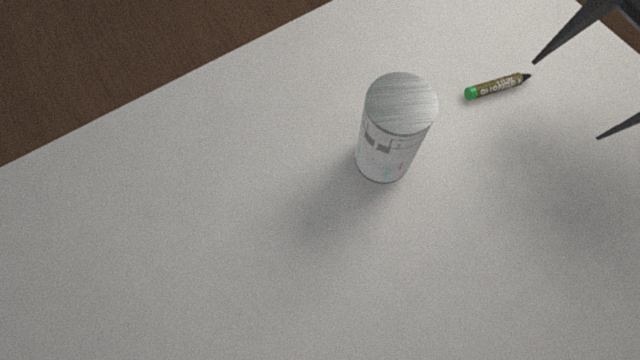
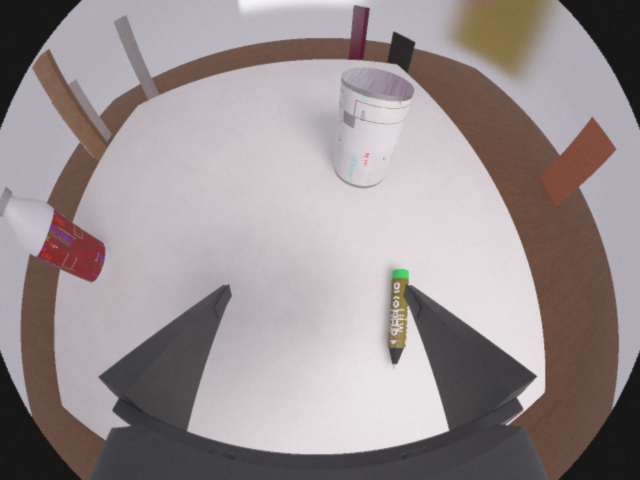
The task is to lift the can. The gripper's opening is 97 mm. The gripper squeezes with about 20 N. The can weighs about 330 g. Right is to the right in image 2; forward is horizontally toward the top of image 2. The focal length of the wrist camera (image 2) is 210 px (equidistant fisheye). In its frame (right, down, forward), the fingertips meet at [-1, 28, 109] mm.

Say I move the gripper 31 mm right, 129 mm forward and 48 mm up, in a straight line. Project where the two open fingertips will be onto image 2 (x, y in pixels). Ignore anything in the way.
[293, 82] and [424, 94]

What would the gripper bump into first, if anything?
Nothing
